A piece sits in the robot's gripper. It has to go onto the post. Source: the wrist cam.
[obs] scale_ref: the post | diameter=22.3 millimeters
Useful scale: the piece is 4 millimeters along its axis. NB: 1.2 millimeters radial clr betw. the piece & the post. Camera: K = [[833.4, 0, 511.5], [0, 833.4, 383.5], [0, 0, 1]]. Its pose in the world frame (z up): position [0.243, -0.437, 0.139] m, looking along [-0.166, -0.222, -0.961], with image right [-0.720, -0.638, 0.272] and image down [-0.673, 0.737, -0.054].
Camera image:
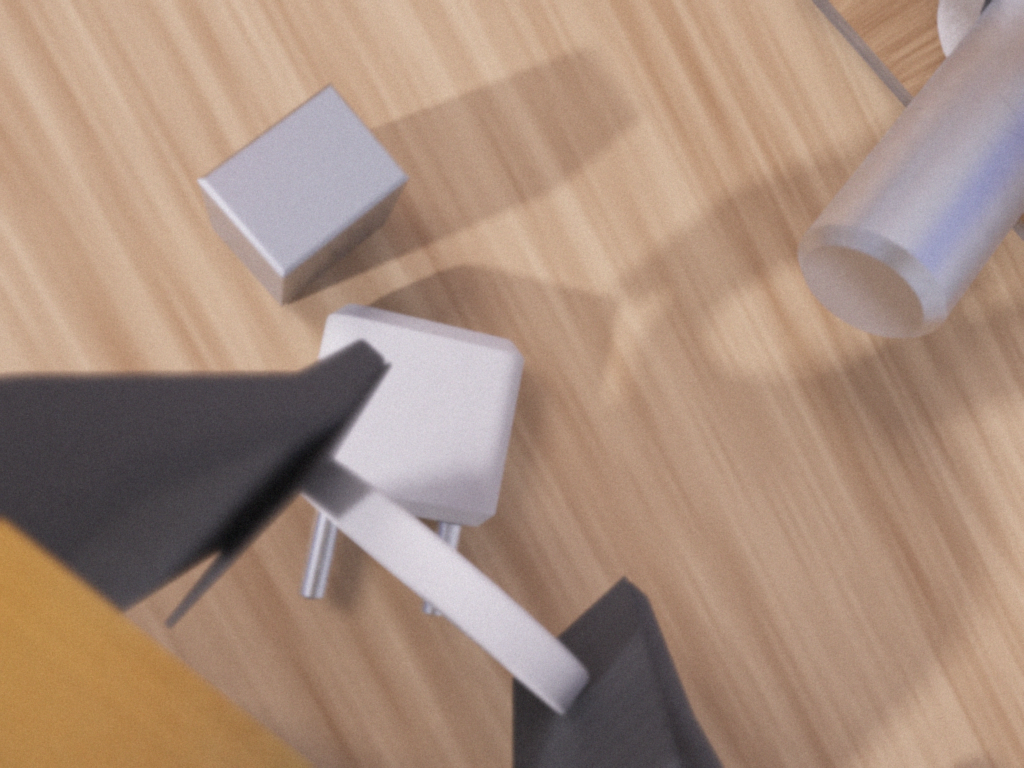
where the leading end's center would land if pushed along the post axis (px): [783, 162]

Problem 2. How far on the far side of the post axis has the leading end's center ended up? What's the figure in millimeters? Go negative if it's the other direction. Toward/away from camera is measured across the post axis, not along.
-14.5

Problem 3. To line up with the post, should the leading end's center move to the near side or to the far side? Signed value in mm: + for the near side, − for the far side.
-14.5

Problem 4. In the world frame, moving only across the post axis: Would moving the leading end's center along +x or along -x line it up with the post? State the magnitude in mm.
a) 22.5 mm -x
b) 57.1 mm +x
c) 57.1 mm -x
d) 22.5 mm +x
a
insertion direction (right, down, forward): [0.64, -0.74, 0.22]

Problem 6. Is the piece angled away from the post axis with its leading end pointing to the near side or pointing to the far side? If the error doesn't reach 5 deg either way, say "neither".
neither

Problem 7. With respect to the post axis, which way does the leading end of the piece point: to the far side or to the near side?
far side

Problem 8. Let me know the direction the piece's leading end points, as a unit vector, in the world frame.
[0.00, -1.00, -0.05]

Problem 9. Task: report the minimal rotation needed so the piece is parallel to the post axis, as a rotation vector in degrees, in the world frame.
[-3, 0, 0]
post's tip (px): [860, 292]
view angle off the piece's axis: 86.4 deg
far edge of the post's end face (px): [835, 316]

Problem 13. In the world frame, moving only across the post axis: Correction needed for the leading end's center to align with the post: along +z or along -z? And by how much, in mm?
-z, 7.2 mm
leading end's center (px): [449, 563]
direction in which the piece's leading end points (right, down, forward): [0.62, -0.74, 0.27]
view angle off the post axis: 58.5 deg
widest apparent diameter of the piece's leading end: 354 px
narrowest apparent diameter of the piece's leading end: 23 px

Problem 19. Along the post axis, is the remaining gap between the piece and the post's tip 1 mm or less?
no
